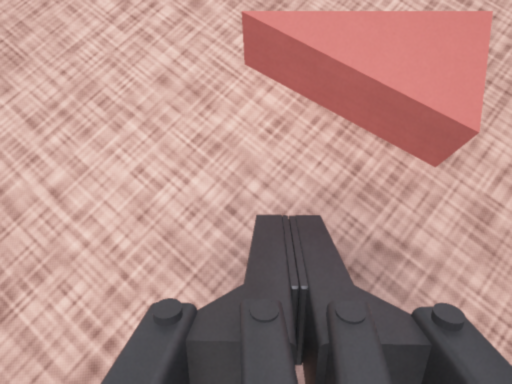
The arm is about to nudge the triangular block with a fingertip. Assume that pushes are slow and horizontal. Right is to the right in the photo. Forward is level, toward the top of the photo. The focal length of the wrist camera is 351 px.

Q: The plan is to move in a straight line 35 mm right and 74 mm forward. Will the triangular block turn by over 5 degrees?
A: Yes.
